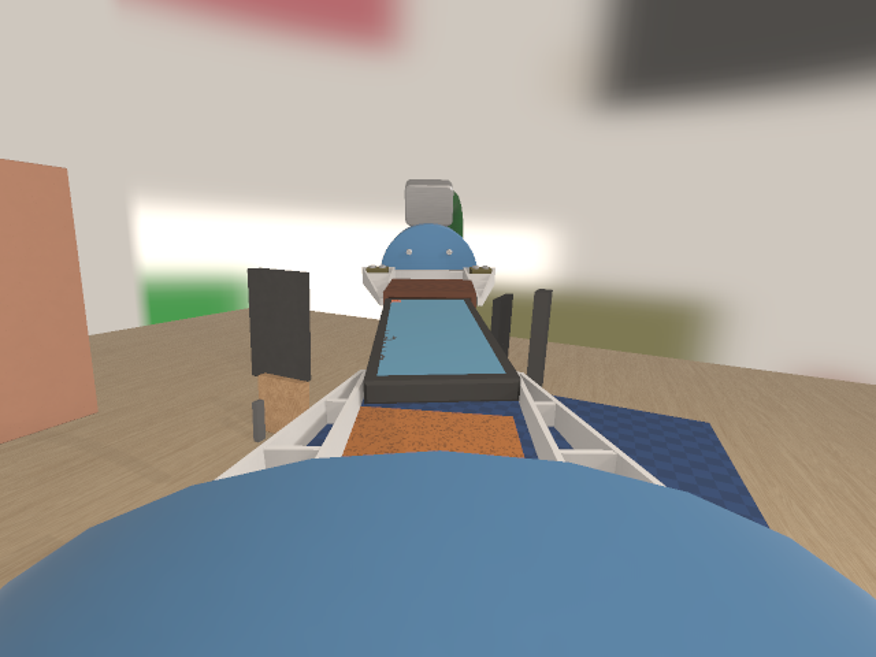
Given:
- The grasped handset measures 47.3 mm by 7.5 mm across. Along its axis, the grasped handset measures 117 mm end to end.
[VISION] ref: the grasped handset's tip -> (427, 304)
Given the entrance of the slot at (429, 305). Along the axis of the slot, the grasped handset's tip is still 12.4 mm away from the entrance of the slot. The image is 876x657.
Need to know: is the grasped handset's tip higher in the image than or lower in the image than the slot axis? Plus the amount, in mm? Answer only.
3.8 mm higher
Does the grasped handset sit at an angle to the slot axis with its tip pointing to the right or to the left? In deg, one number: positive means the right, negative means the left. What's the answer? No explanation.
-4
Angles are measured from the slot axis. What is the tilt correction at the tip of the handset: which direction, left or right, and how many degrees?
Right, 4°
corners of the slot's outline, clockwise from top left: (387, 297), (471, 298), (470, 314), (388, 313)
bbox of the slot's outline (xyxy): [387, 297, 471, 314]
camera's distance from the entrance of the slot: 24.9 cm
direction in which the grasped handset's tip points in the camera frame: [-0.07, -0.27, 0.96]
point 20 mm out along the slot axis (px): (428, 314)
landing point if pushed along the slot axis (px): (428, 299)
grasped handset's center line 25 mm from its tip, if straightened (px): (425, 315)
